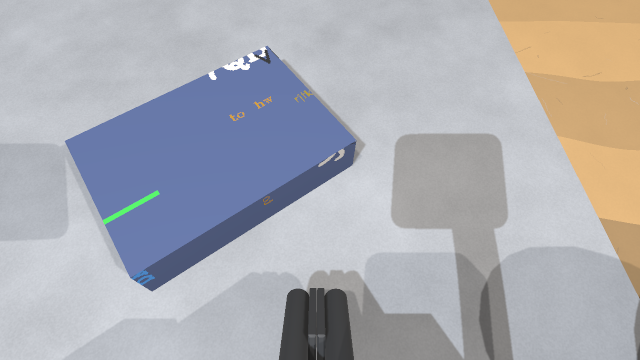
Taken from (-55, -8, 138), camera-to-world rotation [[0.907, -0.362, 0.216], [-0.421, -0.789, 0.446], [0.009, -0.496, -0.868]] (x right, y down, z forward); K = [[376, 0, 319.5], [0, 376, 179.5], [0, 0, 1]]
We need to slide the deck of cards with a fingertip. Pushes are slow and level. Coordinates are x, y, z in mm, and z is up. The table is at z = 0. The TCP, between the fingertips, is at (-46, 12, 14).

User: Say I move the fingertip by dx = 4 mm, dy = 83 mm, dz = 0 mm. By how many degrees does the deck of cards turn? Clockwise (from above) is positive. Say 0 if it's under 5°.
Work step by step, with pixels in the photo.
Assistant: The push goes from (316, 313) to (242, 120).
In the photo, it goes mostly up.
The center of mass is at (216, 153). Projected to the push's height, it's at (214, 147).
The push's line passes right of the center of mass.
Pushing up, right of the center of mass, turns it counterclockwise.
Answer: -26
